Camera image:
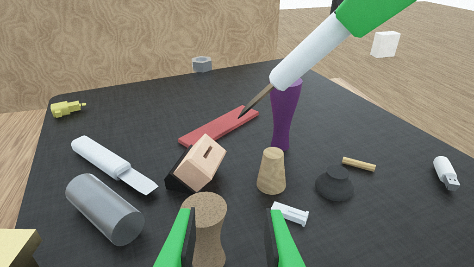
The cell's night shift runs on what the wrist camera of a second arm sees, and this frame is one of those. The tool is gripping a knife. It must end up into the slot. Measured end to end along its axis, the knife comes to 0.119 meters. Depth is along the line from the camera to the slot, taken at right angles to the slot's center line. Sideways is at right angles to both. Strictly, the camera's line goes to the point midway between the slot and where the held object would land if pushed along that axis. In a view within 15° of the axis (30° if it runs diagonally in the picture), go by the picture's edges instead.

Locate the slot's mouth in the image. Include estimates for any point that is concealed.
(208, 151)
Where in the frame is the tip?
(240, 114)
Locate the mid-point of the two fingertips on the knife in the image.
(346, 18)
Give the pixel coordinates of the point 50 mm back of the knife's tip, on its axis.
(287, 72)
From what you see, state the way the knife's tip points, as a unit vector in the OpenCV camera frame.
[-0.58, 0.49, 0.64]
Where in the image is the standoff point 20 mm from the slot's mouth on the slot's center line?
(221, 138)
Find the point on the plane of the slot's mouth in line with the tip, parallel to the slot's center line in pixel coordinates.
(205, 148)
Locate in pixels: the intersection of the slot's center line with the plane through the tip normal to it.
(243, 117)
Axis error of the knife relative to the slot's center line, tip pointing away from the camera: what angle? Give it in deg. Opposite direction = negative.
5
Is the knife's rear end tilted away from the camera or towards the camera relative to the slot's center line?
towards
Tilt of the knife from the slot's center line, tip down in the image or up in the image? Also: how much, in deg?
up, 2 degrees
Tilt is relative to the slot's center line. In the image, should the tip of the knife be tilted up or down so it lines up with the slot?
down
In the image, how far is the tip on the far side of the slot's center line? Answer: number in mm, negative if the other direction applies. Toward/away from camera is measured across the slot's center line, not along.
0
